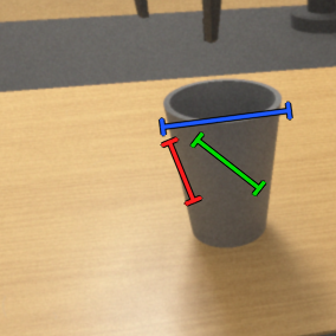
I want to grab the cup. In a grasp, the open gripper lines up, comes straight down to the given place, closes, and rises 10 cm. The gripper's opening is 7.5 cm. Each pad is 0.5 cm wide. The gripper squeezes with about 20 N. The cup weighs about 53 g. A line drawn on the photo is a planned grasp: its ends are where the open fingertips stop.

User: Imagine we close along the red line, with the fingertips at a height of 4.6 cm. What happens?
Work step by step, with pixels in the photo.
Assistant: Open fingertips: (169, 142) and (193, 200)
Way in: clear.
The fingers overlap it by 4.1 cm from their tips.
They meet a corner or a slope.
That's too steep for friction to hold.
Answer: It slips out as the fingers close.
